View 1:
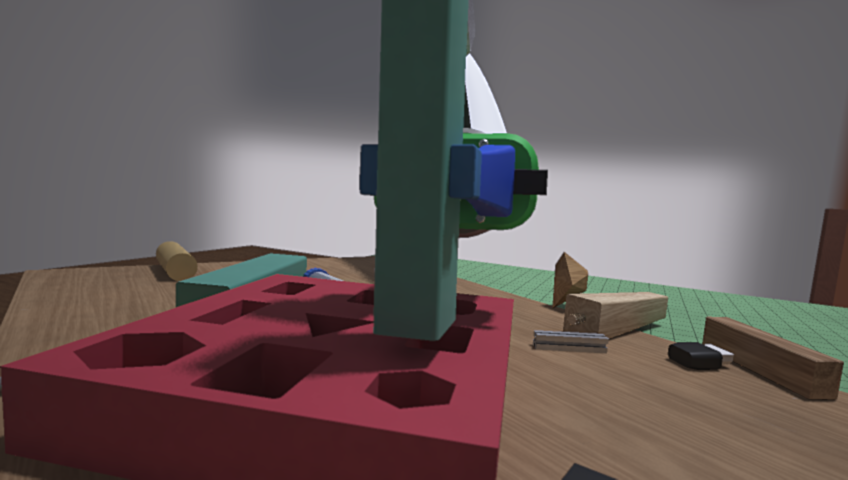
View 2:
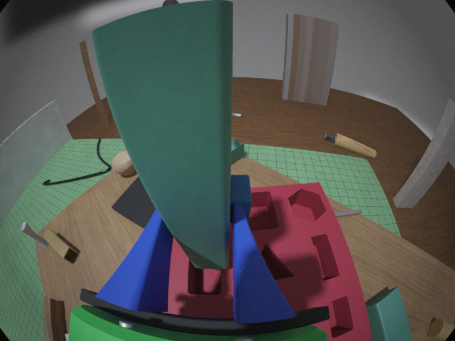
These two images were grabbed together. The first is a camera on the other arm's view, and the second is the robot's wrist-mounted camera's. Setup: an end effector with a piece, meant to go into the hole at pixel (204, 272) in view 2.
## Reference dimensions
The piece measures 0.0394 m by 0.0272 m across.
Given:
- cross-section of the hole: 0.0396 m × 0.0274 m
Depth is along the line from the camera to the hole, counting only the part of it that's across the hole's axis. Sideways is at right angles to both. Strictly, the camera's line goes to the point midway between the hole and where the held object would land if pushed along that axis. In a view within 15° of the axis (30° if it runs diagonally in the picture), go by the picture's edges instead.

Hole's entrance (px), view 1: (441, 336)
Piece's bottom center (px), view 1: (416, 325)
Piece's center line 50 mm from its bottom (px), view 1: (420, 209)
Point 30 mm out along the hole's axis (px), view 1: (445, 274)
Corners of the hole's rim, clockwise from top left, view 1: (421, 322), (474, 328), (465, 354), (402, 346)
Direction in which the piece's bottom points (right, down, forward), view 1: [-0.04, 0.99, 0.09]
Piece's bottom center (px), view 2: (212, 246)
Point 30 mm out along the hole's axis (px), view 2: (197, 262)
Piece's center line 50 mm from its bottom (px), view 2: (205, 217)
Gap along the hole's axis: 10.1 mm
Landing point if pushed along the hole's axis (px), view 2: (213, 250)
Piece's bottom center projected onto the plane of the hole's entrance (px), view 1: (415, 348)
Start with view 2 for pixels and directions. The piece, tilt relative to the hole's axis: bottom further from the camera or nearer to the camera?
Further
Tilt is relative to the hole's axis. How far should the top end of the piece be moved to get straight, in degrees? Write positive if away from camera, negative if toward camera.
+3°
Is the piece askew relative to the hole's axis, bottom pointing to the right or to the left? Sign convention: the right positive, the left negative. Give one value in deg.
-1
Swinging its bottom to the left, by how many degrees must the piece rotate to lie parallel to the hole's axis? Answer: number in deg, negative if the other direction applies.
-1
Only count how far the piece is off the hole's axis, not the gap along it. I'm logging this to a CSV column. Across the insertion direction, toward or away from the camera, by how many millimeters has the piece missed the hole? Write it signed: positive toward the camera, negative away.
-15.4
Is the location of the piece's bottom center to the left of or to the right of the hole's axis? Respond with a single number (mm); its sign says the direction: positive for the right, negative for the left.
15.2
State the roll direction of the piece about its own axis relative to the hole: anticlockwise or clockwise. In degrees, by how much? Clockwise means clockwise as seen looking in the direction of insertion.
Clockwise, 3°
